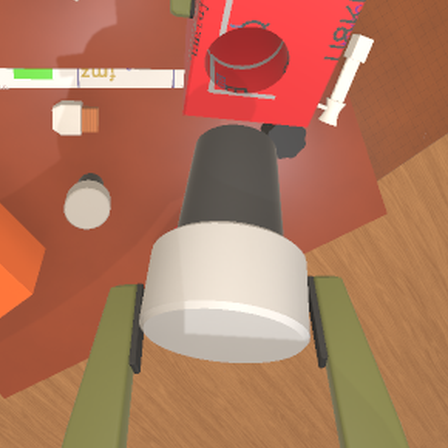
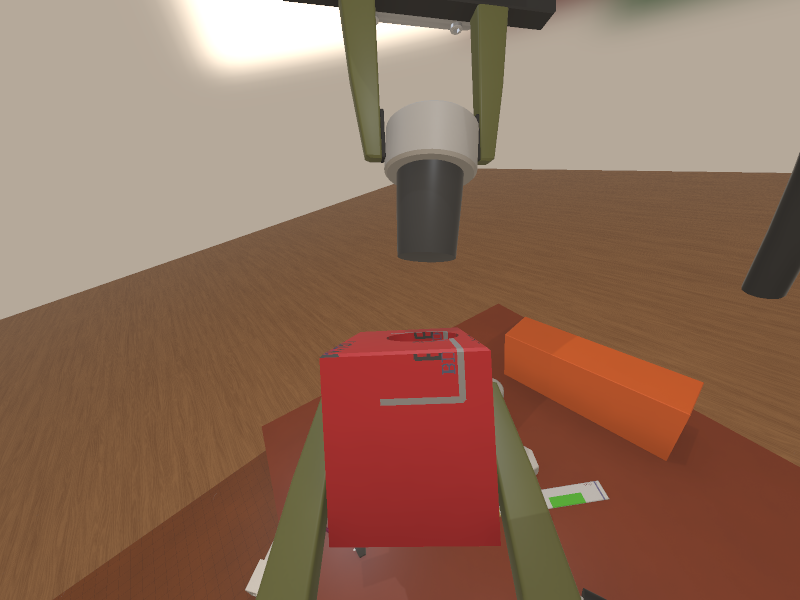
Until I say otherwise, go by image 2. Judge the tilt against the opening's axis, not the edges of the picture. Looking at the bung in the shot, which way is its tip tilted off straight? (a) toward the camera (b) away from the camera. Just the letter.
a

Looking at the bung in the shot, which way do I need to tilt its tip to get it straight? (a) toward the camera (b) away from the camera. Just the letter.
b

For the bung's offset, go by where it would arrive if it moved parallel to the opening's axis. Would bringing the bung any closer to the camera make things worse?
No

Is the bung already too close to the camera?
No

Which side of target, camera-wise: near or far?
Far.

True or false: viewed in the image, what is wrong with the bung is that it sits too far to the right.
True

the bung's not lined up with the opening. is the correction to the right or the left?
to the left

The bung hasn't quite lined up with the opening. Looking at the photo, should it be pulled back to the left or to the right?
It should be pulled back to the left.

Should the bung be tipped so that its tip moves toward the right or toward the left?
Its tip should move toward the right.

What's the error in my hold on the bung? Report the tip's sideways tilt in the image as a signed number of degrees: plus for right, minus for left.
-5°

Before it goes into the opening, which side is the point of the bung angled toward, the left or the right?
It's angled toward the left.
